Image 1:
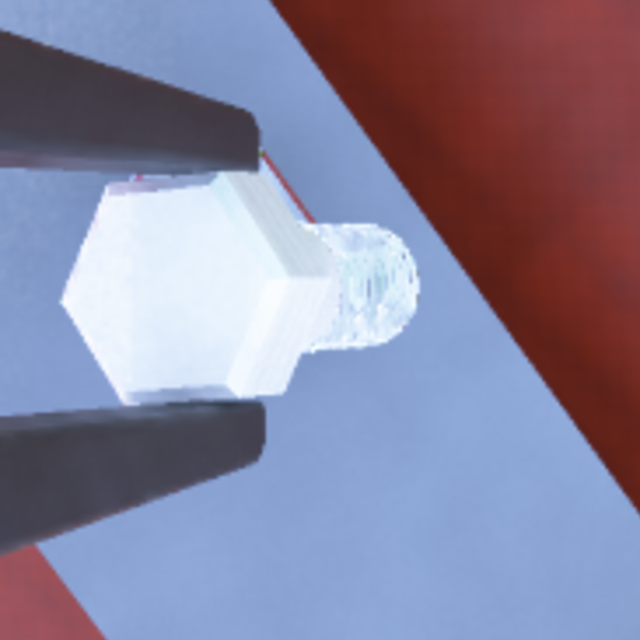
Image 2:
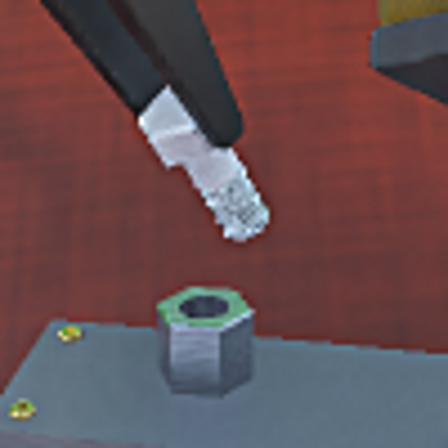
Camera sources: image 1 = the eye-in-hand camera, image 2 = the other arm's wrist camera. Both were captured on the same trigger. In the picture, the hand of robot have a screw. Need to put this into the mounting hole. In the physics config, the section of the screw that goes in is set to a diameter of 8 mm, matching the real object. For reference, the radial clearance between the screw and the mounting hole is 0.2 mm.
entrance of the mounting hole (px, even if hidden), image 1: [214, 261]
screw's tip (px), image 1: [364, 286]
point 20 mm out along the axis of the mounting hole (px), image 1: [224, 286]
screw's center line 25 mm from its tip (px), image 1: [181, 289]
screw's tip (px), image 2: [247, 223]
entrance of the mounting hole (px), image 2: [204, 307]
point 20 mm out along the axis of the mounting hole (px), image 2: [201, 196]
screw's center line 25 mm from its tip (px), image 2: [181, 114]
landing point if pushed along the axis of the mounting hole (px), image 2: [248, 290]
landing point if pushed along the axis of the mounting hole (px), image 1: [348, 270]
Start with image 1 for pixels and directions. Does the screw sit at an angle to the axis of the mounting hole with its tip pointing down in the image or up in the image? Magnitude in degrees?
down, 4°
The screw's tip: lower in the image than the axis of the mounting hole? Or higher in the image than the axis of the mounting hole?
lower
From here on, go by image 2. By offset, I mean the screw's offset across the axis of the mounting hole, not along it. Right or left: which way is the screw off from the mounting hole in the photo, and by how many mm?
Right, 7.4 mm
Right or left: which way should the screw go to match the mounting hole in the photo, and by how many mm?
Left, 7.4 mm
